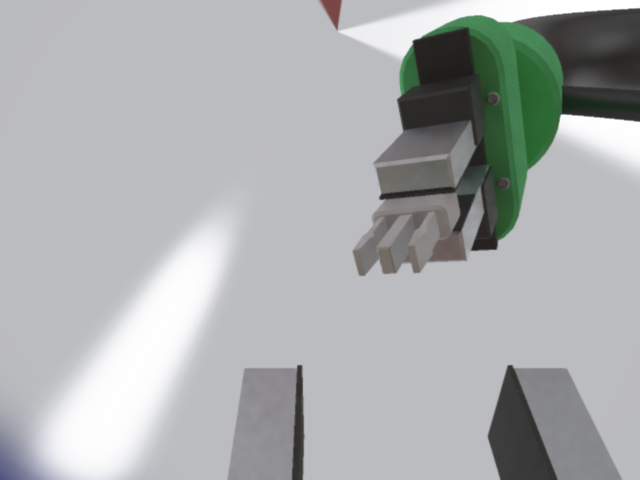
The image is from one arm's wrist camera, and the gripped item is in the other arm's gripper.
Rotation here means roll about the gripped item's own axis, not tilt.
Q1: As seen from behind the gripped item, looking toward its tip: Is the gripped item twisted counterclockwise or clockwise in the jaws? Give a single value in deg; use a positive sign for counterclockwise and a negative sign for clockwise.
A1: -2
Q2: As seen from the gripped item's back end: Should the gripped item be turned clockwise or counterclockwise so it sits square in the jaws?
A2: counterclockwise
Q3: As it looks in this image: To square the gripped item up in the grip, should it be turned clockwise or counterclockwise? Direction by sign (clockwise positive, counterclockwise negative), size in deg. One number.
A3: 2
